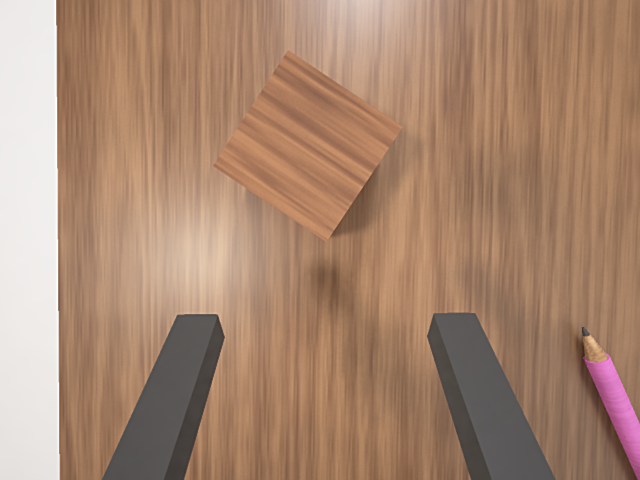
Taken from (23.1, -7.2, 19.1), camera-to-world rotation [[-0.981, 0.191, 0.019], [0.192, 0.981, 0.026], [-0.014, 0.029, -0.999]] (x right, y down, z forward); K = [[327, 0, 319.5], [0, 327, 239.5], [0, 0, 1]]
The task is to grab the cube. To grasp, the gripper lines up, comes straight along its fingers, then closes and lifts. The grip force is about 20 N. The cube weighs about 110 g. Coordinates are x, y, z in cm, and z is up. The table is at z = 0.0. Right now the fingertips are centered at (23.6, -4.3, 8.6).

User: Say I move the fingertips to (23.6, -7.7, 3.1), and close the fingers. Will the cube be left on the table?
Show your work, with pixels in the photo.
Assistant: Open fingertips: (243, 224) and (380, 223)
Their height above the table: 3.1 cm
Way in: clear.
The fingers overlap it by 2.1 cm from their tips.
They meet a corner or a slope.
That's too steep for friction to hold.
Answer: Yes

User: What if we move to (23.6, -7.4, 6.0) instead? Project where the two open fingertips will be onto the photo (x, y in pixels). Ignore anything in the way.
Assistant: (227, 230) and (394, 228)

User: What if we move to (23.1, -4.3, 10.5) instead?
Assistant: (219, 339) and (472, 338)

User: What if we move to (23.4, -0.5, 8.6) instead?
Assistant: (251, 432) and (456, 432)

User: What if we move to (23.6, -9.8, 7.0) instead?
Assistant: (206, 166) and (388, 164)

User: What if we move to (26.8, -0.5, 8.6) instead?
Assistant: (151, 452) and (354, 452)
